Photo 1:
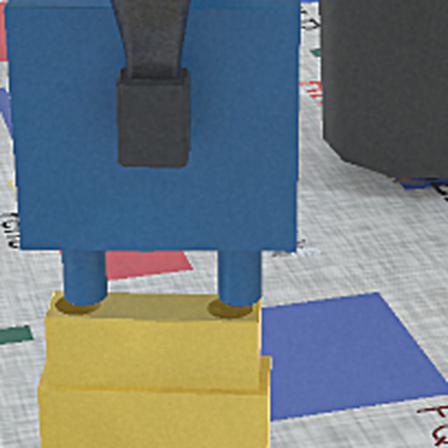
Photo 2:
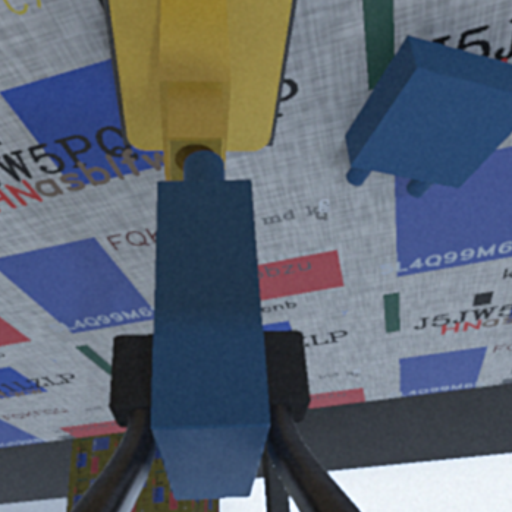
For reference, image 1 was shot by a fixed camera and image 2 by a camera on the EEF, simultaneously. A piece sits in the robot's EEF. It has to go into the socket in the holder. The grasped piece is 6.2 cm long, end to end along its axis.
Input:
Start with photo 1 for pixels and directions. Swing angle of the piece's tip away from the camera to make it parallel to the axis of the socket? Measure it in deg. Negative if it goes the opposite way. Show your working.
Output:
If it were straight, the piece would be seen about 62° from end-on
It's seen about 62° from end-on
Its back end leans 62 - 62 = 0°
Answer: 0
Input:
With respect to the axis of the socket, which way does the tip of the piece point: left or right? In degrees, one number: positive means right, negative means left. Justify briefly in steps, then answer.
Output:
Tip at x=162, y=297
20 mm back along its center line: x=160, y=205
If it were straight, that would be at x=160, y=205
The difference has a component of 0.0 px right
At about 5.21 px/mm, that's 0.0 / 5.21 = 0.0 mm
Its back end leans asin(0.0 / 20) = 0° that way
Answer: 0
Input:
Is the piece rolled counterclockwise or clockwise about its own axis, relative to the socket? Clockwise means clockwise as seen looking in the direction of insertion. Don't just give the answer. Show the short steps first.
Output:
Across its tip, its midline runs from x=64, y=296 to x=261, y=298
Matched to the socket, that would run from x=65, y=295 to x=261, y=299
So it's rolled about 2° counterclockwise
Answer: counterclockwise
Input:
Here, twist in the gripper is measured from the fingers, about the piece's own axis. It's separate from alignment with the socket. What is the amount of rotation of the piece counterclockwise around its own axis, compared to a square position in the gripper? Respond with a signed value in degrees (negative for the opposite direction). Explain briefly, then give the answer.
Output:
Across its tip, its midline runs from x=64, y=296 to x=261, y=298
Square in the fingers, that would run from x=64, y=296 to x=261, y=298
So it's rolled about 0°
Answer: 0
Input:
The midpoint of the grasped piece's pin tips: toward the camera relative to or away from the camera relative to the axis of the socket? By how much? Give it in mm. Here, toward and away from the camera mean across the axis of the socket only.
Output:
toward, 2.5 mm
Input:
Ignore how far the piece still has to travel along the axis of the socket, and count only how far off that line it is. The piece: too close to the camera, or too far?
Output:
Too close
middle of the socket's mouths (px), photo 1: x=153, y=306
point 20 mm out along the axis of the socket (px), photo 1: x=151, y=215
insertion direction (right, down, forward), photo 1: [0.01, 0.88, 0.47]
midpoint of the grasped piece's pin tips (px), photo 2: x=205, y=210
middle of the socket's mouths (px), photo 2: x=195, y=205
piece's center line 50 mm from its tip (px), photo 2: x=210, y=409
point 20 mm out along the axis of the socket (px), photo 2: x=196, y=274
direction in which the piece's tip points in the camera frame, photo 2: [-0.03, -0.89, 0.46]
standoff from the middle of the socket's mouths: 3.2 mm
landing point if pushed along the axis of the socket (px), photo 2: x=205, y=199
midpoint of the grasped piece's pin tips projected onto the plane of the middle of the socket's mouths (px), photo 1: x=163, y=311
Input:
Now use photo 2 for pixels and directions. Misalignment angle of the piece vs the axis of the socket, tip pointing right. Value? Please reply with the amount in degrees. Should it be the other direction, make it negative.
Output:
0
